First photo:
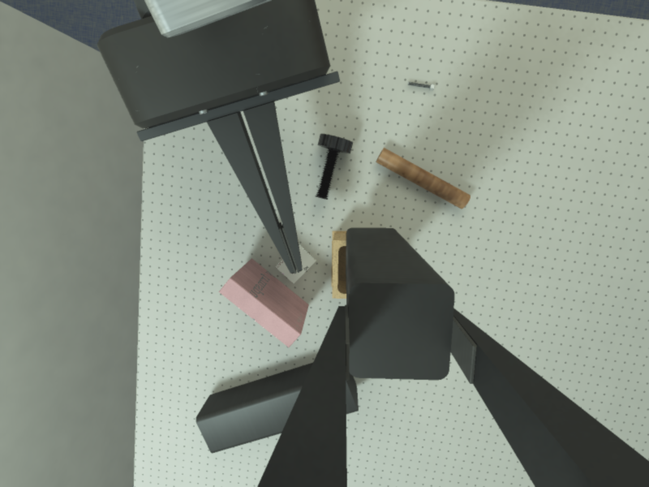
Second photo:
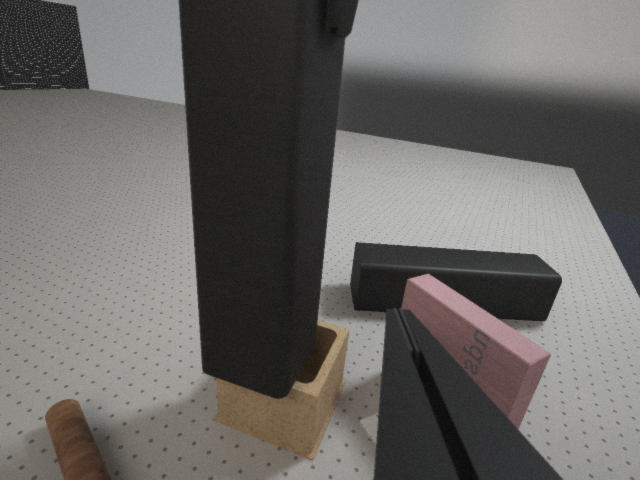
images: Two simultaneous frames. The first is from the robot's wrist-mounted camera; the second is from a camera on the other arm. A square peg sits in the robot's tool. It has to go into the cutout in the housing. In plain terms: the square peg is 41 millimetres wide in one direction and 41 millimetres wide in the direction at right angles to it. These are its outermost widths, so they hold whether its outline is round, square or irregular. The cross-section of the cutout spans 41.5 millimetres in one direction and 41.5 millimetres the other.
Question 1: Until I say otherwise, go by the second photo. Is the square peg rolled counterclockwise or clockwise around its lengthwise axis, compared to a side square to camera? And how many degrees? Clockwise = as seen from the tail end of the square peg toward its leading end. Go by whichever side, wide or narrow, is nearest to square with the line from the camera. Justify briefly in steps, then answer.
Across its leading end, its midline runs from (223, 342) to (302, 368)
Square to the camera, that would run from (216, 355) to (305, 353)
So it's rolled about 26° clockwise
Final answer: Clockwise, 26 degrees

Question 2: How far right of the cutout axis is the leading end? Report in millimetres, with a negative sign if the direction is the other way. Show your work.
Leading end at (261, 354), cutout at (287, 343)
Gap along the axis ≈ 4.0 mm
Pushed straight in, it lands at (261, 361)
Its miss has a component of 25.3 px left
Scale that way ≈ 2.07 px/mm
Offset = 25.3 / 2.07 = 12.2 mm
Final answer: -12.2

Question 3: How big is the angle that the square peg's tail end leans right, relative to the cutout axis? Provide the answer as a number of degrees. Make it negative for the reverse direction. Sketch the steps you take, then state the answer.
Leading end at (261, 354)
50 mm back along its center line: (264, 260)
If it were straight, that would be at (264, 260)
The difference has a component of 0.0 px right
At about 2.46 px/mm, that's 0.0 / 2.46 = 0.0 mm
Its tail end leans asin(0.0 / 50) = 0° that way
Final answer: 0

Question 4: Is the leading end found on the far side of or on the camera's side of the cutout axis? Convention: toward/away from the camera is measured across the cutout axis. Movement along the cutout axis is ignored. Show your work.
The second photo: leading end at (261, 354), cutout at (287, 343)
The first photo: leading end at (371, 252), cutout at (362, 270)
Let g be the gap along the axis, d the offset away from the second photo's camera, and s the offset to the right in the second photo
s ≈ -12.3 mm
In the second photo it looks -5.4 mm out along the axis: 0.76 g + 0.65 d + 0.03 s = -5.4
In the first photo it looks -13.0 mm out along the axis: 0.27 g + 0.94 d + 0.19 s = -13.0
Solving: g = 4.1 mm, d = -12.5 mm
Final answer: Camera's side

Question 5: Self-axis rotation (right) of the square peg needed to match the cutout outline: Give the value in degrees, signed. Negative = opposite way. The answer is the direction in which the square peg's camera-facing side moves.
-1
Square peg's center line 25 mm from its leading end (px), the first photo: (373, 259)
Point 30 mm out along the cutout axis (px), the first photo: (364, 281)
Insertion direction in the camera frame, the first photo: [0.05, -0.19, 0.98]
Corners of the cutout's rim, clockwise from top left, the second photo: (269, 310), (339, 331), (311, 386), (229, 357)
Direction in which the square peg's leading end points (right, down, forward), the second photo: [-0.08, 0.90, 0.42]
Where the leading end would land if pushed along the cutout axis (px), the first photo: (370, 251)
